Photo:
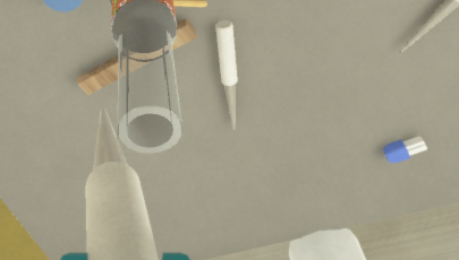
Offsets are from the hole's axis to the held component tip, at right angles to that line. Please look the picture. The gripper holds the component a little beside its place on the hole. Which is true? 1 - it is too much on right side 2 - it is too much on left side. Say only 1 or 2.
2
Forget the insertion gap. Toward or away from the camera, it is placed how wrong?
Too much toward the camera
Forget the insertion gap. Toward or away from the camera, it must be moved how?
Away from the camera
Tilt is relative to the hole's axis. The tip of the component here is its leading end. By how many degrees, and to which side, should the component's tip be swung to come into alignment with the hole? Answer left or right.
4.9 degrees, right
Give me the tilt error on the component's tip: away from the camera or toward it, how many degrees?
Away from the camera, 22.9°
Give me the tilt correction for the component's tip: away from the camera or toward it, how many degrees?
Toward the camera, 22.9°
